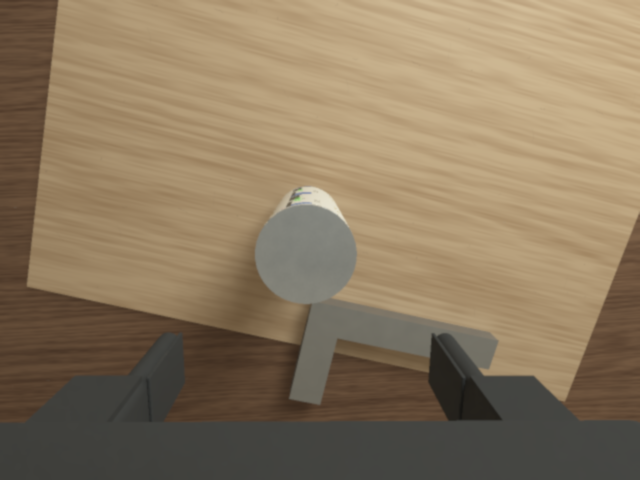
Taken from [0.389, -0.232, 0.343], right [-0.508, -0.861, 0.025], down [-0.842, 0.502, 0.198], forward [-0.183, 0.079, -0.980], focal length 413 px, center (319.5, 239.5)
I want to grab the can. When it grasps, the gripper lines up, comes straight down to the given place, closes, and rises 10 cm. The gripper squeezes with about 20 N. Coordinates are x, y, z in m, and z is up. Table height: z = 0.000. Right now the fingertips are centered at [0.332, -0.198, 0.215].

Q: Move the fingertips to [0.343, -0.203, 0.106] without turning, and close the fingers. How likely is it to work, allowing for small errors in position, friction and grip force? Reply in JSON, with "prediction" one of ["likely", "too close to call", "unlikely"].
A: {"prediction": "likely"}

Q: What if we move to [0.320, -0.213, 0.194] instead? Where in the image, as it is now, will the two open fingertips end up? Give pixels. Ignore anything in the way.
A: [251, 338] and [462, 339]

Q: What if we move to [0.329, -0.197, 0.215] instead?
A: [188, 367] and [433, 367]

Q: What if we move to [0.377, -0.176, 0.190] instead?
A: [88, 260] and [307, 261]
